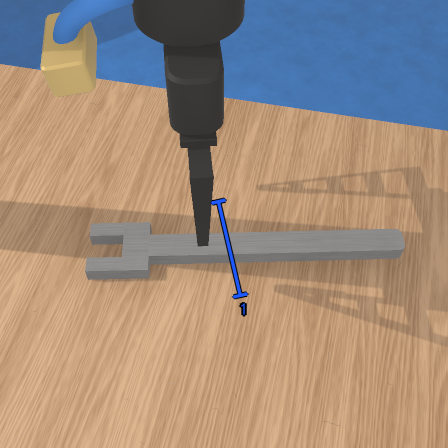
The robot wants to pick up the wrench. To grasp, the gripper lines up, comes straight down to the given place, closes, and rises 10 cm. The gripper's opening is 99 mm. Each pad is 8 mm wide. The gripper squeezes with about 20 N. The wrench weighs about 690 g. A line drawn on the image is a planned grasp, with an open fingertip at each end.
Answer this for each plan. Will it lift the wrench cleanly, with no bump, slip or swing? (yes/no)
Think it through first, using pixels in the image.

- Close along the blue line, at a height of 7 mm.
Open fingertips: (218, 201) and (240, 295)
Way in: clear.
The fingers overlap it by 6 mm from their tips.
Width at the pads: 23 mm
Once gripped, the pads press on it about 10° from head-on.
Weight: about 690 g
Center of mass: (231, 247), 2 mm horizontally from the middle of where it's gripped
The pads can hold that.
Answer: yes
